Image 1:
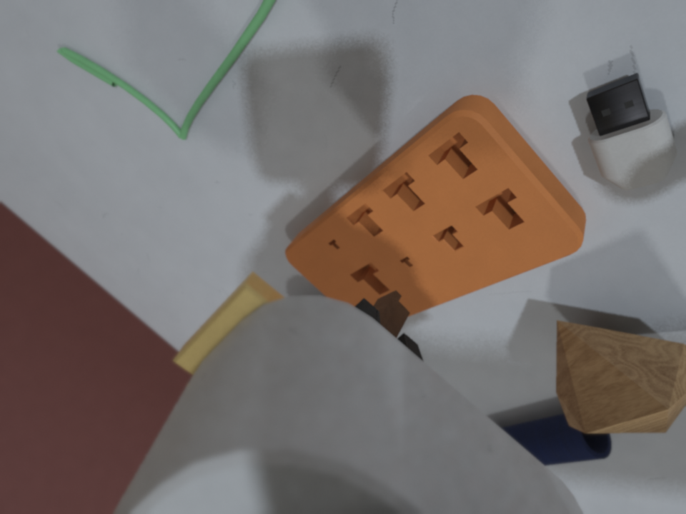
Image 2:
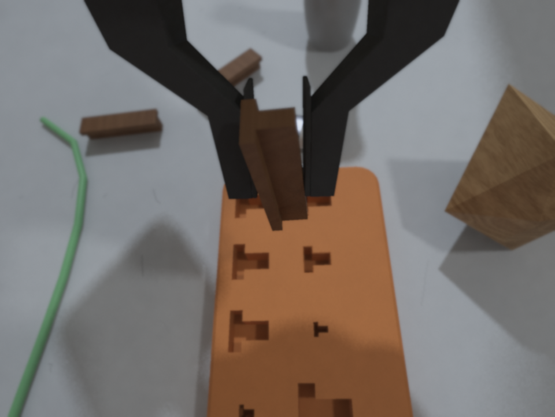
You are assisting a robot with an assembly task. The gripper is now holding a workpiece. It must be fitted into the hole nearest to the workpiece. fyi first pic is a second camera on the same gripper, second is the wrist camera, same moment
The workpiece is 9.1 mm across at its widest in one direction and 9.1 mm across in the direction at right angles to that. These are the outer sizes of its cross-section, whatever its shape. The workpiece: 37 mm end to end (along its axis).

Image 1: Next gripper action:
Tilt the workpiece's tail end 2° right, pivoting on its tip. Move the workpiece 7.1 mm right and 3.4 mm to the far side. Then push it straight in.
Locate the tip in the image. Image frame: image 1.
[396, 304]
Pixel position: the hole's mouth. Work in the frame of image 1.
[450, 240]
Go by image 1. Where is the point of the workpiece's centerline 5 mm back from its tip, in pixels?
[390, 315]
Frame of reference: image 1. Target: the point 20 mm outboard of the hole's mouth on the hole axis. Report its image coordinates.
[434, 275]
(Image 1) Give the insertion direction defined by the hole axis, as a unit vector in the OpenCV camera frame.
[0.43, -0.65, 0.63]
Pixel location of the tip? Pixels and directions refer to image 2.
[289, 213]
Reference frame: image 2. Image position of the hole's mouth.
[317, 259]
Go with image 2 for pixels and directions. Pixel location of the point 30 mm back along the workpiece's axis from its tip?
[273, 143]
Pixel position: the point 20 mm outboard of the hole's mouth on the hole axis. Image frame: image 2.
[318, 239]
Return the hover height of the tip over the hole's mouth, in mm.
41.1 mm
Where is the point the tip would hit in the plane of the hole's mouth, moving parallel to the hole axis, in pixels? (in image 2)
[295, 260]
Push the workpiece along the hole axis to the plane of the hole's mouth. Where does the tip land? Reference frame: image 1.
[435, 226]
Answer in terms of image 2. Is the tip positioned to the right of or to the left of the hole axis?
left
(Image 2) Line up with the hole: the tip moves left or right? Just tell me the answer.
right
